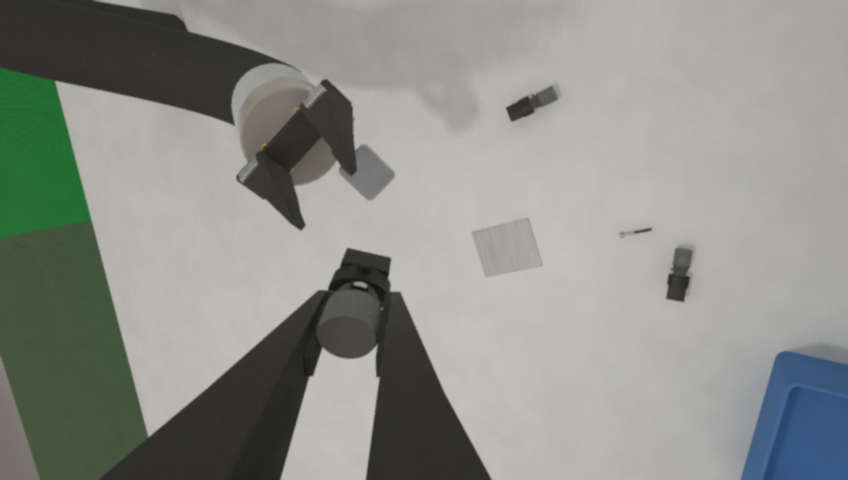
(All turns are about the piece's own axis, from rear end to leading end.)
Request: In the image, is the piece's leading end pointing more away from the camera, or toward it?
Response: away

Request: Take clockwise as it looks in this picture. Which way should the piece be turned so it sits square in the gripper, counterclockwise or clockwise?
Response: counterclockwise
